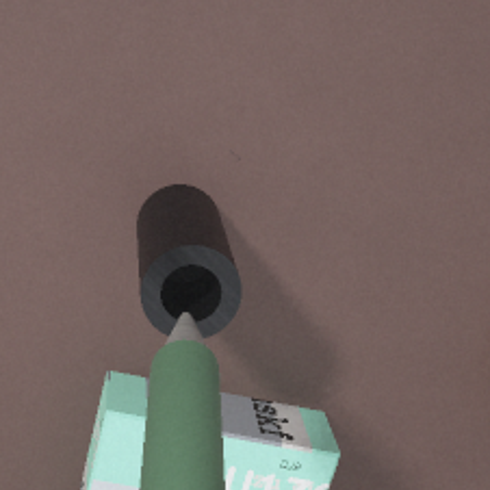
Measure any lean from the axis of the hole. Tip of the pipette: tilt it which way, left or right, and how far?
4° to the left
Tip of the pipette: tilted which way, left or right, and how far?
4° to the right
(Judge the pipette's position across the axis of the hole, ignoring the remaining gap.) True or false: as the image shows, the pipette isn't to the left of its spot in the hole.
False
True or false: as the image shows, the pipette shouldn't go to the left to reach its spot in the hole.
True
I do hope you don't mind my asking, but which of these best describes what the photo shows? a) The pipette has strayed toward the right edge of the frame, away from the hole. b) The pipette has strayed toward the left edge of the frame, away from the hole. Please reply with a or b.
b
